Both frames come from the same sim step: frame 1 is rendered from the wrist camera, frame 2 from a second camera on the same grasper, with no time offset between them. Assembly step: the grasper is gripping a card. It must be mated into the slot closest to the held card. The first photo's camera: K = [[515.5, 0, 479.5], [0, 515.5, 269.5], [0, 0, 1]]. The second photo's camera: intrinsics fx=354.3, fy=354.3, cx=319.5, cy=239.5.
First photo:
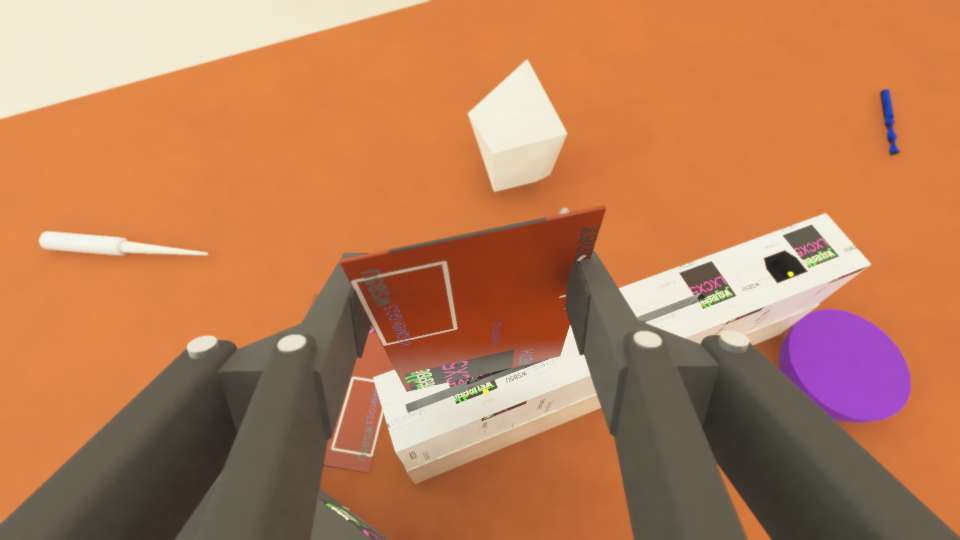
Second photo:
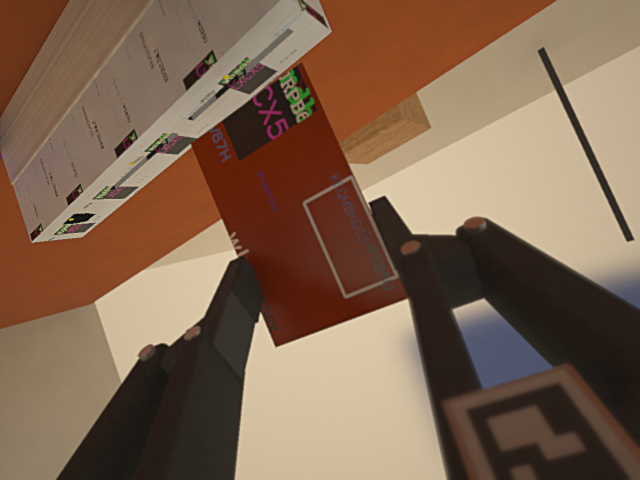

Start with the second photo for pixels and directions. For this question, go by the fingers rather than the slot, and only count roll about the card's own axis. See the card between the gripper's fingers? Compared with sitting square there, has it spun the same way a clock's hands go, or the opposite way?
It has spun the opposite way to a clock's hands, by 12°.
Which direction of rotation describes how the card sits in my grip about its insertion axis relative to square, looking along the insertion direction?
Counterclockwise
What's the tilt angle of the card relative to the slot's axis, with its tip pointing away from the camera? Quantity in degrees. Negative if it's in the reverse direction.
1
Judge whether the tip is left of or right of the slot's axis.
left
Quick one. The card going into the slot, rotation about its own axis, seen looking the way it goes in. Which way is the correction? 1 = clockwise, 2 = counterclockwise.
2
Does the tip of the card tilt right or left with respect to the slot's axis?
left
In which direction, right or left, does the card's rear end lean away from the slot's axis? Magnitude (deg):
2 degrees right
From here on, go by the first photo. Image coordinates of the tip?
(484, 373)
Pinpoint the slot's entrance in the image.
(481, 380)
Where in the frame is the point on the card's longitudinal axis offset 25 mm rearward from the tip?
(482, 346)
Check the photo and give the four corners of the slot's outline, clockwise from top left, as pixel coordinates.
(404, 404), (549, 349), (553, 357), (407, 413)
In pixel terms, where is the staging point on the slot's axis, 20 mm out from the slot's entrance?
(482, 361)
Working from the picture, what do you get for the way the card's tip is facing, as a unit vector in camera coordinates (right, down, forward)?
[0.03, 0.50, 0.87]
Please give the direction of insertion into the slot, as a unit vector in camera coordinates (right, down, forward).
[-0.02, 0.50, 0.87]
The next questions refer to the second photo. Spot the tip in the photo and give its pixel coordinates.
(242, 105)
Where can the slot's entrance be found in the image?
(235, 79)
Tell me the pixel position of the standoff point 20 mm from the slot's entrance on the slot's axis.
(253, 128)
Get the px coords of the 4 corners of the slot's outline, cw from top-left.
(186, 119), (288, 27), (293, 31), (193, 120)
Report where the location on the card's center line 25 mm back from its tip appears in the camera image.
(268, 166)
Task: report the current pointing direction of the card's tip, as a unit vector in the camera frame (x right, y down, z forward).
[-0.40, -0.91, 0.09]
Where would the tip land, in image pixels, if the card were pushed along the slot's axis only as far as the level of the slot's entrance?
(232, 80)
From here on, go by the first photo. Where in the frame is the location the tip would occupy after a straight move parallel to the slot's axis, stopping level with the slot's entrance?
(483, 382)
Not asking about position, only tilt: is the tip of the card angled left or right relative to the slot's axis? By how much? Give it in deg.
2 degrees right
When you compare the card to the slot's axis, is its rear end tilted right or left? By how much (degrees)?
2 degrees left
